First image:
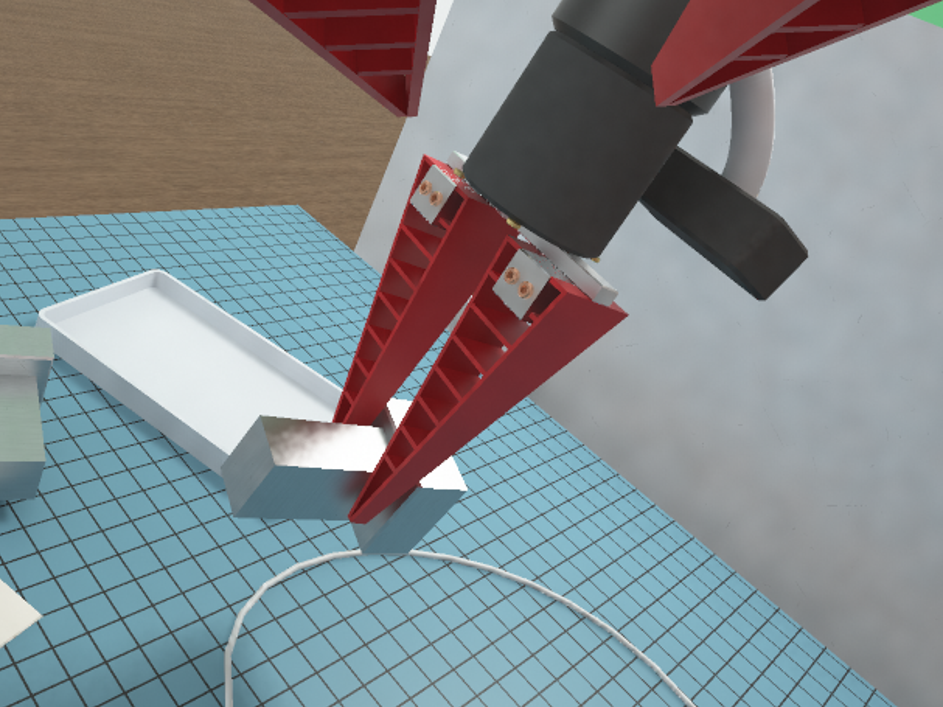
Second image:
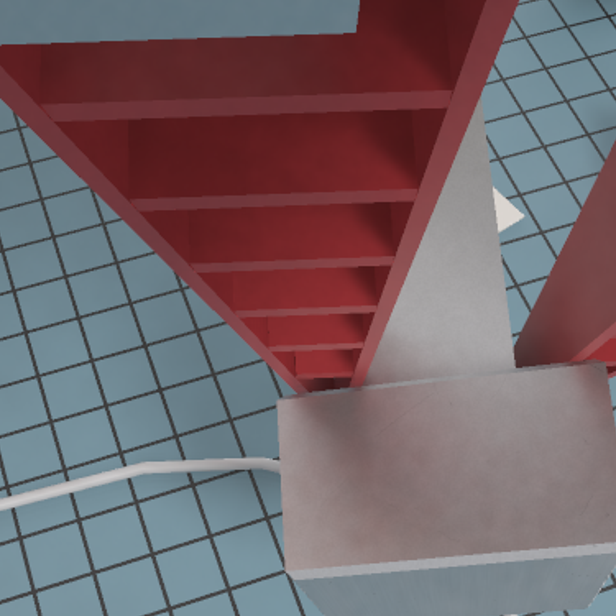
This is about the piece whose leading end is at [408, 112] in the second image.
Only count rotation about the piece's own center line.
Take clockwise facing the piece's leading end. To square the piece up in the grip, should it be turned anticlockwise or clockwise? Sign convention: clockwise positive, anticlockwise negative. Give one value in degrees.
-11

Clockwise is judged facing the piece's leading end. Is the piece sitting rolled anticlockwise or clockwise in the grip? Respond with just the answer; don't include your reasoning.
Clockwise

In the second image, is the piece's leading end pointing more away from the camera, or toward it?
Away

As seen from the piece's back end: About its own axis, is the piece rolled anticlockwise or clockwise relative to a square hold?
Anticlockwise

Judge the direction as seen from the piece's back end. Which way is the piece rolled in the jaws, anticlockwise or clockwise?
Anticlockwise
